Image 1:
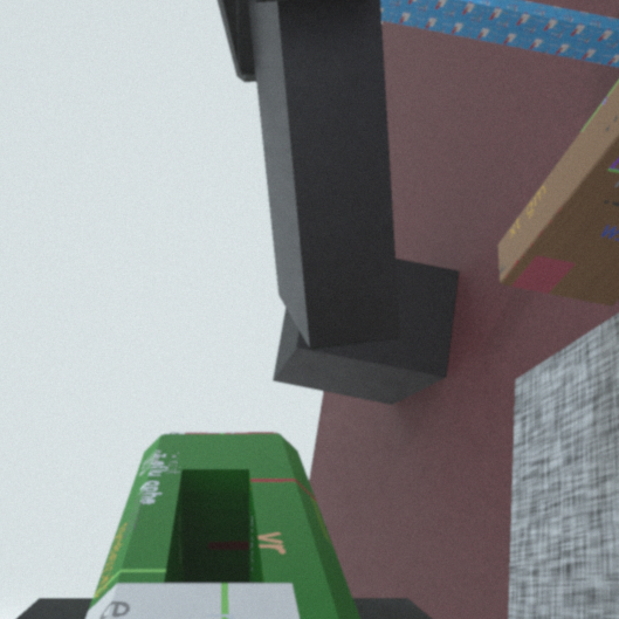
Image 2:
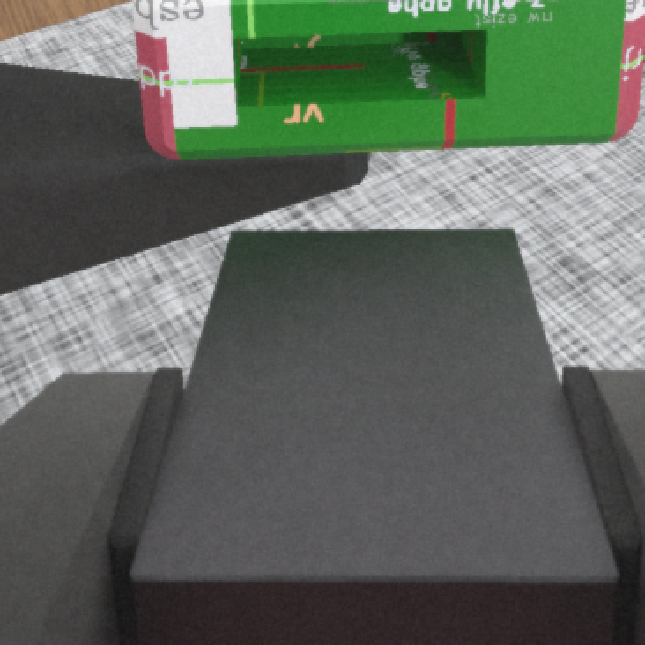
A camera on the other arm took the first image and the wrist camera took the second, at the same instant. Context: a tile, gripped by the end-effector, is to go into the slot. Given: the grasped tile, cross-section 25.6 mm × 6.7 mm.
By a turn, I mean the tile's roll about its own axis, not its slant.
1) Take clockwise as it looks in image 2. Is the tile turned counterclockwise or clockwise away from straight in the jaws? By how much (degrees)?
0°
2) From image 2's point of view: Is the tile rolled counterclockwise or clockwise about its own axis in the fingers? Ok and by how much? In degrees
0°
